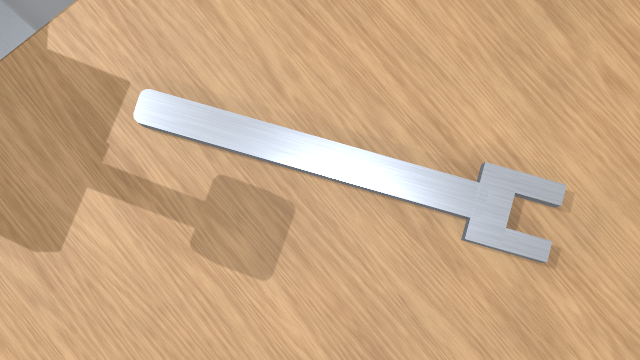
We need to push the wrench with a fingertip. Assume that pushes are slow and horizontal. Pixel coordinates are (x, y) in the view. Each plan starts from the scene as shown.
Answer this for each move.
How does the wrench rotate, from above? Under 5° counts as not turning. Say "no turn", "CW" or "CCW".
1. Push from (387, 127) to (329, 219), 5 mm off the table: no turn
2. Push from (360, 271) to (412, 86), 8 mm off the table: CCW
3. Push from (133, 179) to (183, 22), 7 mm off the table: CW
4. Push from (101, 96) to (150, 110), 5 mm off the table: no turn
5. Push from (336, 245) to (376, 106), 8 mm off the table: CW
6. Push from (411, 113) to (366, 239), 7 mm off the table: CW
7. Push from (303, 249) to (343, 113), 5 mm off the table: CW
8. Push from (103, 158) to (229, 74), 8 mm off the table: CW
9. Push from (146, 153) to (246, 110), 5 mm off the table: CW
